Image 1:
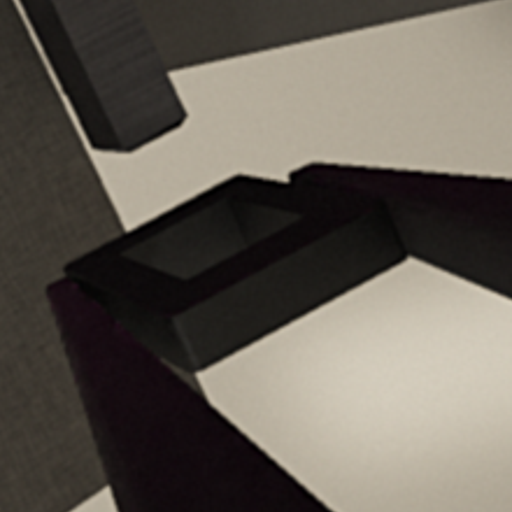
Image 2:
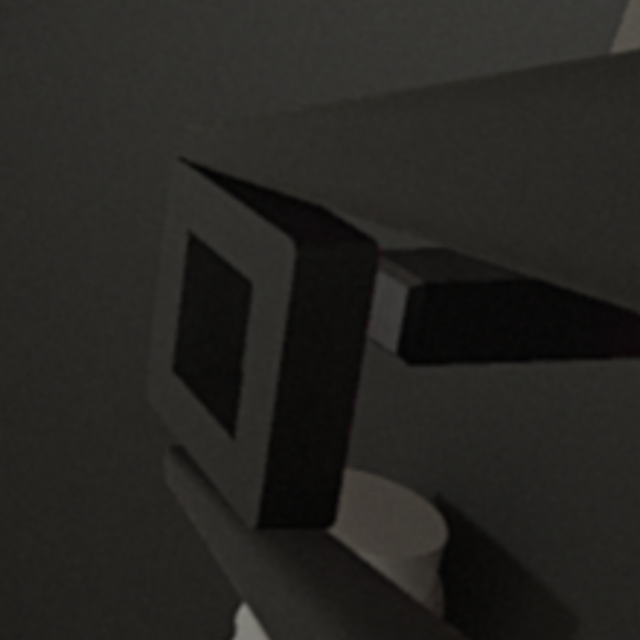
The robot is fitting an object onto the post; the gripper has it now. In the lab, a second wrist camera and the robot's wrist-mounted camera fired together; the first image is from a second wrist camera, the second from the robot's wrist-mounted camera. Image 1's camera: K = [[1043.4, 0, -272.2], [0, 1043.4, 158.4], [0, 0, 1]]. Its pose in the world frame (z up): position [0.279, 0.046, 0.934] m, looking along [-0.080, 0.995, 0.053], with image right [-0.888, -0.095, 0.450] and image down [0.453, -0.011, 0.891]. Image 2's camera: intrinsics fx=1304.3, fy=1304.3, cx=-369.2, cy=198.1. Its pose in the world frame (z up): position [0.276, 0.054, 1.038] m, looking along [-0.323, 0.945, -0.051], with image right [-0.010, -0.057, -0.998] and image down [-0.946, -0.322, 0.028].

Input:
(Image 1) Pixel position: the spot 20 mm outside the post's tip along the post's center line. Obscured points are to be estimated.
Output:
(214, 290)
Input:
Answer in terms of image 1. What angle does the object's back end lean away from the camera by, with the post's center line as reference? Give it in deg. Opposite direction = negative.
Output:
4.2
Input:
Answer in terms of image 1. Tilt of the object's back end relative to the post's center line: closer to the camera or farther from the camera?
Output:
farther
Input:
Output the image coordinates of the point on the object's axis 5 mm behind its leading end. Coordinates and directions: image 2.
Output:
(230, 330)
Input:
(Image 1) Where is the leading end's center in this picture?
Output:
(206, 236)
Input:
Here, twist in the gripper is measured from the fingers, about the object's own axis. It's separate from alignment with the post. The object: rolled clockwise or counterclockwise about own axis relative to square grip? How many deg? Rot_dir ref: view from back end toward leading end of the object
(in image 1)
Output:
clockwise, 8.3°
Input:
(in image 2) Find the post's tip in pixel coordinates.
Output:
(379, 307)
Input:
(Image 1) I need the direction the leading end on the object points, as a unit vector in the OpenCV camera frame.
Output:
[-0.45, -0.88, -0.13]
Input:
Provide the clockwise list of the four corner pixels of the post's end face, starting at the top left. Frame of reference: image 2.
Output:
(364, 262), (407, 288), (395, 354), (353, 325)
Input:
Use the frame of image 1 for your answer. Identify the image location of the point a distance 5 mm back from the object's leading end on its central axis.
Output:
(223, 274)
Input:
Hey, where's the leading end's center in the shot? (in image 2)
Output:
(286, 330)
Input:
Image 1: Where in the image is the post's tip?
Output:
(141, 140)
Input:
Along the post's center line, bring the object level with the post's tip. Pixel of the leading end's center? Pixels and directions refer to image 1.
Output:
(161, 141)
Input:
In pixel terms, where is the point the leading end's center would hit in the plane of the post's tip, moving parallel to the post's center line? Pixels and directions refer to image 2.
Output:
(414, 326)
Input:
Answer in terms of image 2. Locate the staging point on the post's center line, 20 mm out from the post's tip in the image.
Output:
(175, 314)
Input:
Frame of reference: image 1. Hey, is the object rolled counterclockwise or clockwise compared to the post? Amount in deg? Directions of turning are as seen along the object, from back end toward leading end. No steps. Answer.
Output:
counterclockwise, 0.9°
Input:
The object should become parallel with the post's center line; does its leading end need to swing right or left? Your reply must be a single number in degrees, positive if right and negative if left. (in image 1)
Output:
-1.5
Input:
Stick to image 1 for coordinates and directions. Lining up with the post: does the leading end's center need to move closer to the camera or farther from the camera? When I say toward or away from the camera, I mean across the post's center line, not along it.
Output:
farther
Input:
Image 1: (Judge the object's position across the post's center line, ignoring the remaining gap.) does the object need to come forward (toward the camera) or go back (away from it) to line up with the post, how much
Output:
back, 4.9 mm
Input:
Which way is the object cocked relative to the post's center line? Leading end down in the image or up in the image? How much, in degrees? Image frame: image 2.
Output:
down, 1.5°
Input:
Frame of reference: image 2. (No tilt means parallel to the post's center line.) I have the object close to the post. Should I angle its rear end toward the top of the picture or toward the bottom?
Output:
Bottom
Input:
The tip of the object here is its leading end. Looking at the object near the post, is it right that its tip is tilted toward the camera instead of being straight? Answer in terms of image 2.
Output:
Yes
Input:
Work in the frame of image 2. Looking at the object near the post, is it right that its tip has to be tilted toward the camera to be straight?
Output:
No
